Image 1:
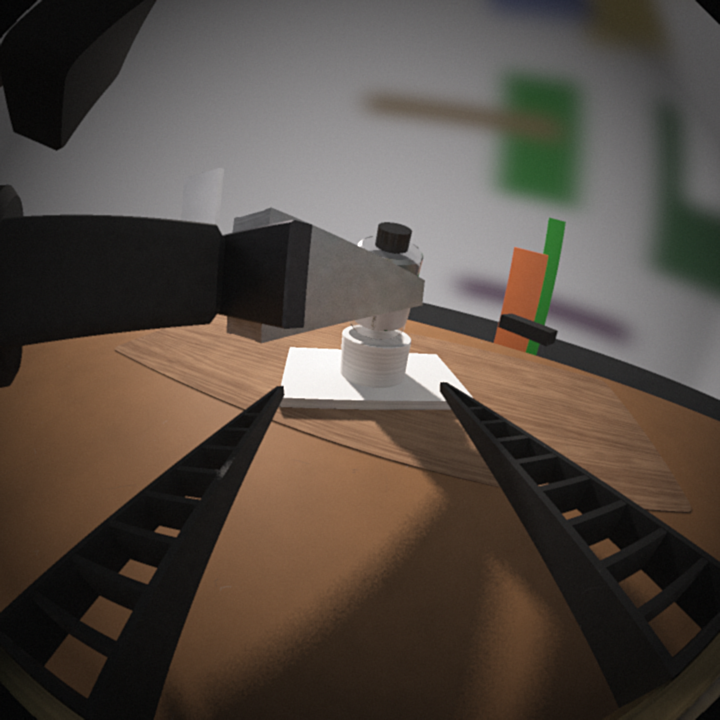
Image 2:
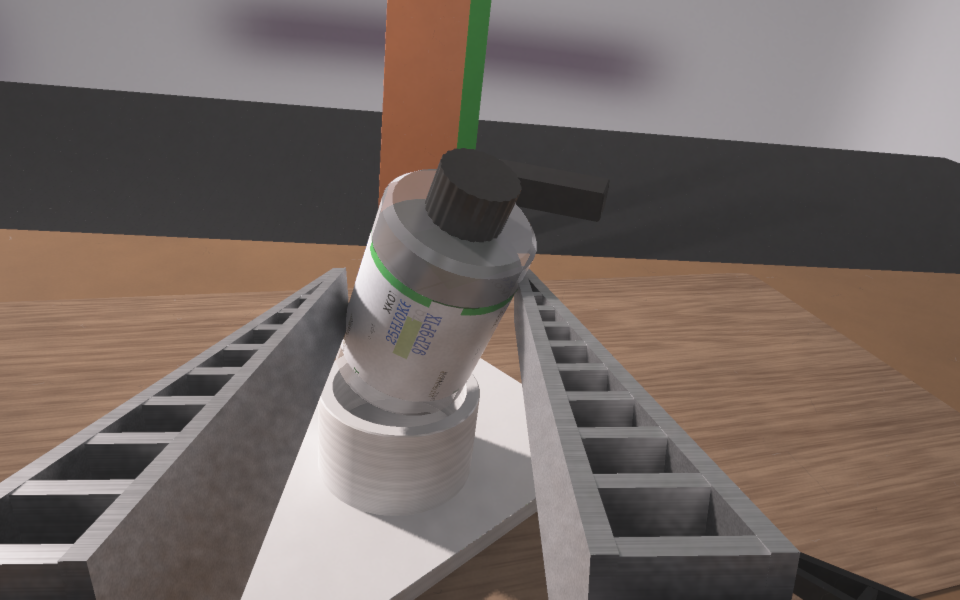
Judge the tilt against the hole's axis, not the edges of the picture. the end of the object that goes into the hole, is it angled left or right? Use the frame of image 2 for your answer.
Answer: left

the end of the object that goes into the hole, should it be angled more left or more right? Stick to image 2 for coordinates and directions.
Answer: right

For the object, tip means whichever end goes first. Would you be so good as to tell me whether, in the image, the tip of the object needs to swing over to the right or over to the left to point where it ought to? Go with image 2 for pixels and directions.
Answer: It needs to swing 13° over to the right.

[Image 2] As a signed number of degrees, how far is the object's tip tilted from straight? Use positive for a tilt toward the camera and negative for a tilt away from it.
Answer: -17°

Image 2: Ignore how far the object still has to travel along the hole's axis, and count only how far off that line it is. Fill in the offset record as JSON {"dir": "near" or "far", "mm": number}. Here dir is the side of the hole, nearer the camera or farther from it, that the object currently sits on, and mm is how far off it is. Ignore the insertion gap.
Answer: {"dir": "near", "mm": 2.3}
